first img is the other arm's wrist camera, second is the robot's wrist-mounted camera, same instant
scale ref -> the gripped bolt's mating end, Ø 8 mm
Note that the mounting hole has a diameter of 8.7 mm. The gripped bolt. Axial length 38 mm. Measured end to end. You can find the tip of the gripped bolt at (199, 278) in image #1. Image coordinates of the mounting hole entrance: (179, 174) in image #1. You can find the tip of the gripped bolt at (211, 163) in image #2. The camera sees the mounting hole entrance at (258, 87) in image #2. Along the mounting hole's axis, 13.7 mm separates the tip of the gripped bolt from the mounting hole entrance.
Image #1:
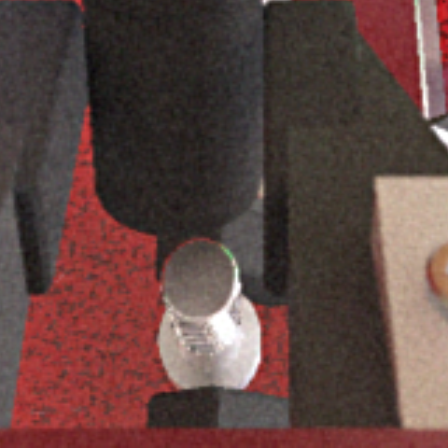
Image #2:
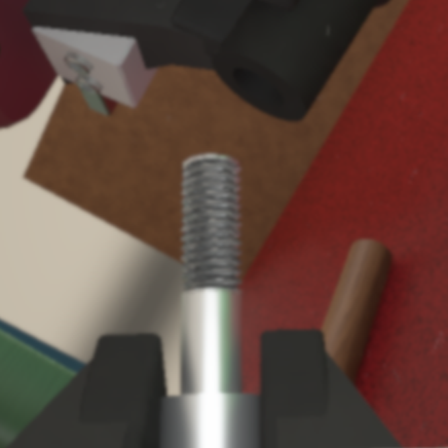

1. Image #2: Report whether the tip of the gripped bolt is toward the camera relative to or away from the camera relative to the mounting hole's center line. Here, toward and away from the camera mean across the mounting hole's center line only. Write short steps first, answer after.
Image #2: tip at (211, 163), mounting hole at (258, 87)
Image #1: tip at (199, 278), mounting hole at (179, 174)
Let g be the gap along the axis, d the offset away from image #2's camera, and s the offset to the right in image #2
s ≈ 0.4 mm
In image #2 it looks 12.1 mm out along the axis: 0.93 g + 0.36 d = 12.1
In image #1 it looks 1.7 mm across the axis (right is positive): -0.99 d - 0.17 s = 1.7
Solving: g = 13.7 mm, d = -1.8 mm
Answer: Toward
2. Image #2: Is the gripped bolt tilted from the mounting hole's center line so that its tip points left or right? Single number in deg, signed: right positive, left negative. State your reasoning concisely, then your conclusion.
Tip at (211, 163)
30 mm back along its center line: (211, 391)
If it were straight, that would be at (83, 357)
The difference has a component of 124.3 px right
At about 8.03 px/mm, that's 124.3 / 8.03 = 15.5 mm
Its tail end leans asin(15.5 / 30) = 31° that way, so its tip points left
Answer: -31
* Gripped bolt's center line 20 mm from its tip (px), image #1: (206, 319)
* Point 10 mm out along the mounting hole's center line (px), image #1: (181, 256)
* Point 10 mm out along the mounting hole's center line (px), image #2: (221, 143)
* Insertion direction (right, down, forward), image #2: [0.51, -0.81, 0.29]
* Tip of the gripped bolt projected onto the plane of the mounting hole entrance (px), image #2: (263, 85)
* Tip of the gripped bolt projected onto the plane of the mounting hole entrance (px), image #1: (196, 168)
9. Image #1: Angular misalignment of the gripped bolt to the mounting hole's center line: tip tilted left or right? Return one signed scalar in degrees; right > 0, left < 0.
-2
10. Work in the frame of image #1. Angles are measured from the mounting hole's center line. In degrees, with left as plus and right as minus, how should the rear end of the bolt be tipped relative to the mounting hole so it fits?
+2°
